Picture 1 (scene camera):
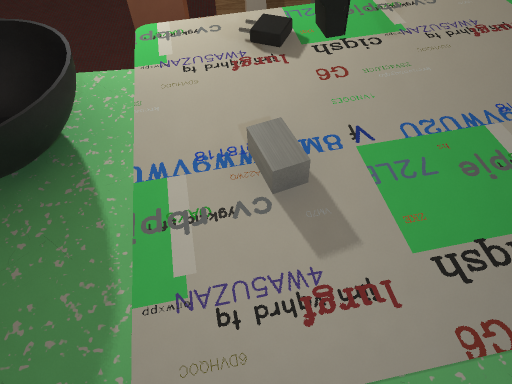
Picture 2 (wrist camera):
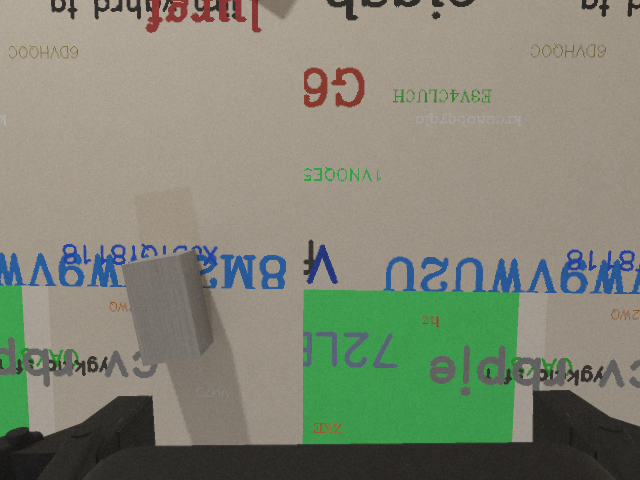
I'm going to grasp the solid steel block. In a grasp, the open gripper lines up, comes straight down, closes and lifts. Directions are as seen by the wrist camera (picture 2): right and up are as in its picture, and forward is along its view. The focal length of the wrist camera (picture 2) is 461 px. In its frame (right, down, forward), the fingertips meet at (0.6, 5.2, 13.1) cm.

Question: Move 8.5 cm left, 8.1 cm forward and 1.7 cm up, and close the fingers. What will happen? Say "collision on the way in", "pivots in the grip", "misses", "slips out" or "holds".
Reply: misses

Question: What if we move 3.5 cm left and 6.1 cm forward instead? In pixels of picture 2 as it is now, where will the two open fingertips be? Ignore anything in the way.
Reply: (122, 366) and (379, 362)

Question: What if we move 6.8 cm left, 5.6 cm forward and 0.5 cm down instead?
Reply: (38, 382) and (299, 378)

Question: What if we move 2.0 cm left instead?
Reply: (84, 425) and (460, 420)
